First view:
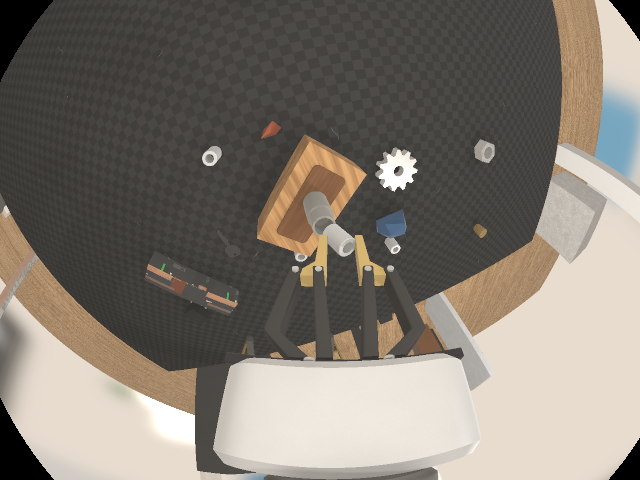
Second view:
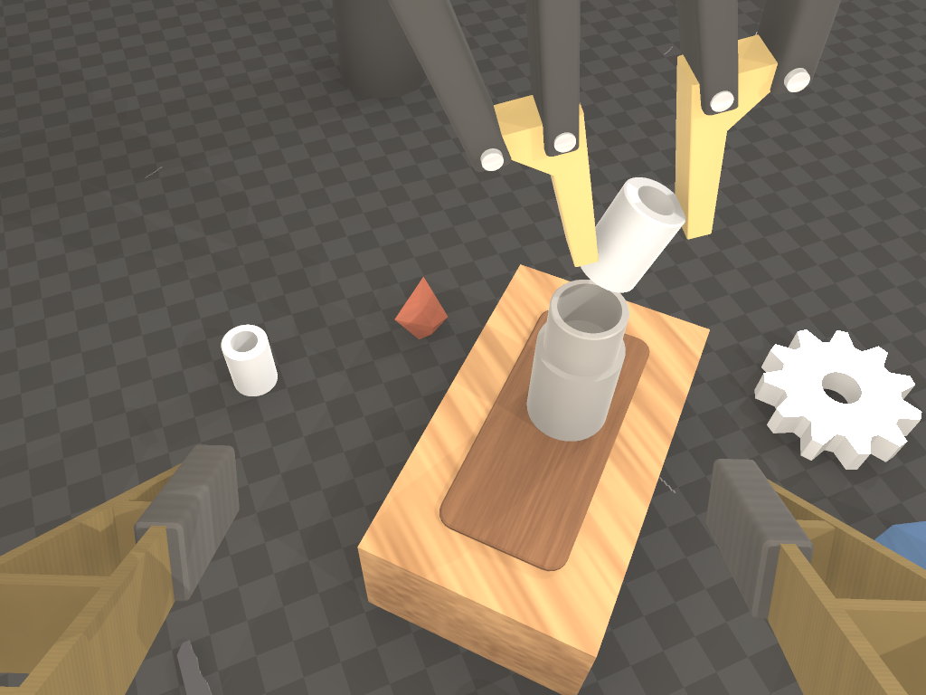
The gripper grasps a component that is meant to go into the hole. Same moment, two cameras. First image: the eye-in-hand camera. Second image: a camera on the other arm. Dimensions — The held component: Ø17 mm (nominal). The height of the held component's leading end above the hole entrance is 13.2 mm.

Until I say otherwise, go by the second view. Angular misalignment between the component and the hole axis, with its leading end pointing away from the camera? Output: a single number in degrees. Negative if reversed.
-8

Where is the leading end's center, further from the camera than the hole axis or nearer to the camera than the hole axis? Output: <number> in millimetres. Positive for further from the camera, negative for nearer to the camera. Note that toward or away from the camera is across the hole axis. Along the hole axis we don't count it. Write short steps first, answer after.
The second view: leading end at (607, 267), hole at (589, 307)
The first view: leading end at (331, 232), hole at (324, 226)
Let g be the gap along the axis, d the offset away from the second view's camera, and s the offset to the right in the second view
s ≈ 2.1 mm
In the second view it looks 11.1 mm out along the axis: 0.67 g + 0.75 d - 0.01 s = 11.1
In the first view it looks 6.8 mm out along the axis: 0.57 g - 0.63 d + 0.53 s = 6.8
Solving: g = 13.3 mm, d = 3.0 mm
Final answer: 3.0

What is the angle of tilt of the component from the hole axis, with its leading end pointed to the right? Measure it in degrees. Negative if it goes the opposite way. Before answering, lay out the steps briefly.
Leading end at (607, 267)
20 mm back along its center line: (648, 211)
If it were straight, that would be at (621, 209)
The difference has a component of 26.9 px to the right
At about 4.24 px/mm, that's 26.9 / 4.24 = 6.3 mm
Its tail end leans asin(6.3 / 20) = 18° that way, so its leading end points to the left
Final answer: -18

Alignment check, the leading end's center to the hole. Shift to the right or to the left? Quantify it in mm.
left, 2.1 mm

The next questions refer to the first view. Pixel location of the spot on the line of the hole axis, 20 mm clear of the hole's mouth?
(329, 239)

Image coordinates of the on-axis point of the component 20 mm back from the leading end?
(345, 245)

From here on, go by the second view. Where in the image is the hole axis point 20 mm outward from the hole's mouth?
(601, 255)

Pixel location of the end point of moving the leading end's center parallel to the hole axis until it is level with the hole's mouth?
(599, 301)

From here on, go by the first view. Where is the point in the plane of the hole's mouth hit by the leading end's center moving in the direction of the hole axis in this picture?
(327, 224)

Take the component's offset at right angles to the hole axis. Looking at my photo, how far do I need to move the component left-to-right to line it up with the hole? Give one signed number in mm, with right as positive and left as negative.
-3.6 mm

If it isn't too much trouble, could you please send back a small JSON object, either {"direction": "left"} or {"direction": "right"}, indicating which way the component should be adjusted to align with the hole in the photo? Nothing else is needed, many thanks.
{"direction": "left"}
